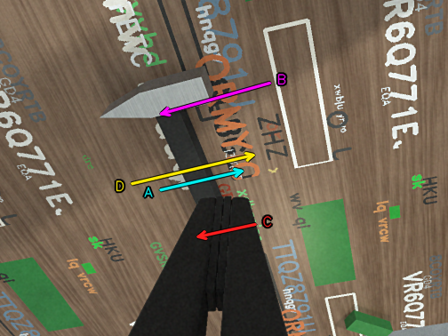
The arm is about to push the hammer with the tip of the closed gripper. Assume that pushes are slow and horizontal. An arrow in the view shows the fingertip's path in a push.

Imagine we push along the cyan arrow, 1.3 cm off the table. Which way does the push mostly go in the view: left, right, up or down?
right

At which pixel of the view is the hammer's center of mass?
[170, 107]

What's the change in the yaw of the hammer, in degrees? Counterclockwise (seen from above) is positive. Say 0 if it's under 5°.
36
